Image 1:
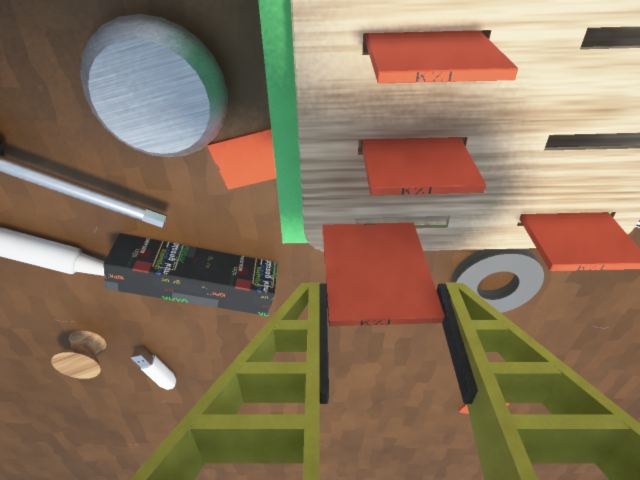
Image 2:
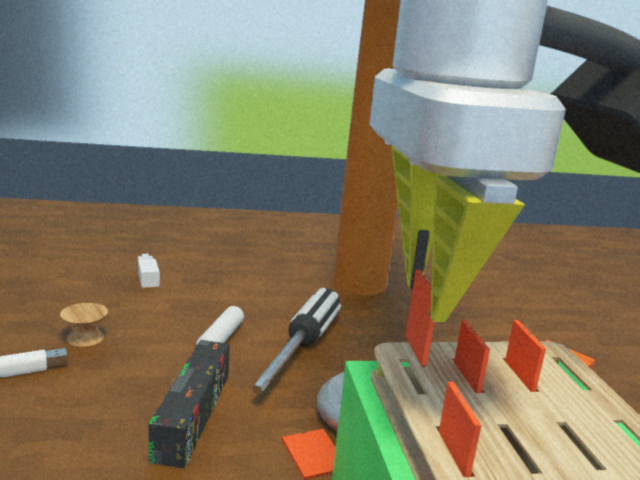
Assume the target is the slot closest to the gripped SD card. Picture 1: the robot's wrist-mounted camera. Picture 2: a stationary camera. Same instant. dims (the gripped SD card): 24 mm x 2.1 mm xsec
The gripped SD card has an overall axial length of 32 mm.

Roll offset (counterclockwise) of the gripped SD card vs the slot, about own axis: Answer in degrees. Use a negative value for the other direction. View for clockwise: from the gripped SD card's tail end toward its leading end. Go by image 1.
-1

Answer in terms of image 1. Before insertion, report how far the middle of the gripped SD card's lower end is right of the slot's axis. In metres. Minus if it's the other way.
-0.0091

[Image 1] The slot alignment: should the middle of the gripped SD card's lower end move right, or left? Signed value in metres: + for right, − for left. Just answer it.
0.0091

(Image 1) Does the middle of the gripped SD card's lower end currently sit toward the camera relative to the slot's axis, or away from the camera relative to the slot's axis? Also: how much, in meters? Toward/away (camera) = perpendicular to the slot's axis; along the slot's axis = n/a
0.0058 m toward

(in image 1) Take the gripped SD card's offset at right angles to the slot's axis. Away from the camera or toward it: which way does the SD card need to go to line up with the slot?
away

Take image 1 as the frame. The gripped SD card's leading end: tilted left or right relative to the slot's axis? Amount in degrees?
2° left

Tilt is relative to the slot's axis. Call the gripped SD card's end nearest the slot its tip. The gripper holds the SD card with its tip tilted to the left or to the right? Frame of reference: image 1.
The tip is tilted to the left.
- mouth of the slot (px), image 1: (401, 222)
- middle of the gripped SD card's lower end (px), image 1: (367, 226)
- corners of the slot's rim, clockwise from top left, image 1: (355, 217), (450, 215), (447, 227), (354, 229)
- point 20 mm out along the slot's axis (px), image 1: (414, 273)
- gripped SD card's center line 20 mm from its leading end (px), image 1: (378, 280)
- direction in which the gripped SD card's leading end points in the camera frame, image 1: [-0.04, -0.66, 0.75]
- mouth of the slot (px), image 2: (412, 376)
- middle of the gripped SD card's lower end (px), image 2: (415, 351)
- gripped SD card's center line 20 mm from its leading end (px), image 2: (422, 308)
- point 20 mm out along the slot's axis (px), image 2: (419, 332)
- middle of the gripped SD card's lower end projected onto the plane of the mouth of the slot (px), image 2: (413, 362)
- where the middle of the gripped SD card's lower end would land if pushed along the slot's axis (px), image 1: (365, 213)

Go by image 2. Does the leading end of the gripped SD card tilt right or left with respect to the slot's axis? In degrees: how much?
1° left
